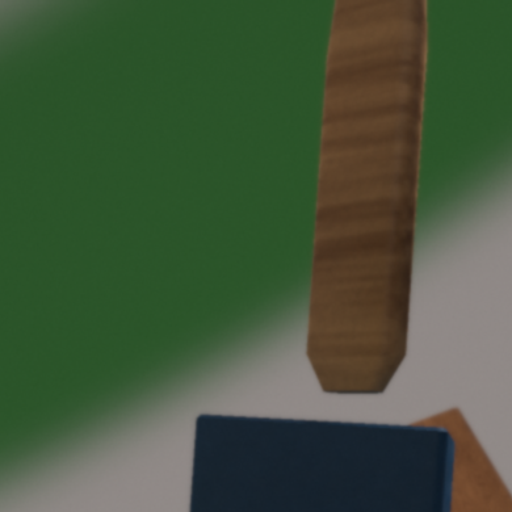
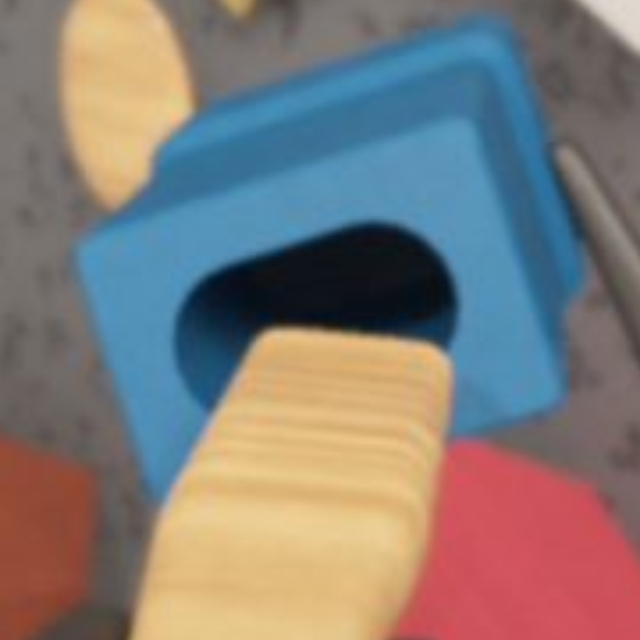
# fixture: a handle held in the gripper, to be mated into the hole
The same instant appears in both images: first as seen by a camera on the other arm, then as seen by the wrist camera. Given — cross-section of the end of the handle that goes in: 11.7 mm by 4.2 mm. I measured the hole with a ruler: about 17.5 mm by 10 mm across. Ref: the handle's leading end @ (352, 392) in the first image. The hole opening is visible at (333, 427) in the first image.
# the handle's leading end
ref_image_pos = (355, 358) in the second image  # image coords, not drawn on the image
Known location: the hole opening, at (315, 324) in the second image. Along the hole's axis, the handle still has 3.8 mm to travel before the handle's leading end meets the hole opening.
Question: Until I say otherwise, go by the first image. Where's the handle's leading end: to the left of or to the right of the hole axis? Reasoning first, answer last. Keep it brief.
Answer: Leading end at (352, 392), hole at (333, 427)
Gap along the axis ≈ 3.8 mm
Pushed straight in, it lands at (350, 427)
Its miss has a component of 17.0 px to the right
Scale that way ≈ 9.35 px/mm
Offset = 17.0 / 9.35 = 1.8 mm
Answer: right
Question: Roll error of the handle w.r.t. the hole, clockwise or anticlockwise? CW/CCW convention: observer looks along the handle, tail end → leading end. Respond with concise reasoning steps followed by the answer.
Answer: Across its leading end, its midline runs from (325, 392) to (381, 391)
Matched to the hole, that would run from (320, 390) to (385, 393)
So it's rolled about 23° clockwise
Answer: clockwise
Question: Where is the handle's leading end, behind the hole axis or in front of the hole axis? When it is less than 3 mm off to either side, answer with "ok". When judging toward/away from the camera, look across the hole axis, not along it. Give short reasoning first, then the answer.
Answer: The first image: leading end at (352, 392), hole at (333, 427)
The second image: leading end at (355, 358), hole at (315, 324)
Let g be the gap along the axis, d the offset away from the first image's camera, and s the offset to the right in the first image
s ≈ 1.8 mm
In the first image it looks 3.9 mm out along the axis: 1.0 g - 0.07 d = 3.9
In the second image it looks 2.9 mm across the axis (right is positive): -0.8 d + 0.6 s = 2.9
Solving: g = 3.7 mm, d = -2.3 mm
Answer: ok
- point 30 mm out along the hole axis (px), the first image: (352, 152)
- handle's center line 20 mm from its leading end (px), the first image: (365, 204)
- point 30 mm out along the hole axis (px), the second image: (255, 454)
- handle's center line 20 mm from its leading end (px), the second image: (323, 446)
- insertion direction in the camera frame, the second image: [0.11, 0.02, 0.99]
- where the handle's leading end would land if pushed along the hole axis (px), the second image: (360, 344)
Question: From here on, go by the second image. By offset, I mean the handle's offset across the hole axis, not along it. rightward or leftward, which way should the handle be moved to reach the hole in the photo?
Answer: leftward
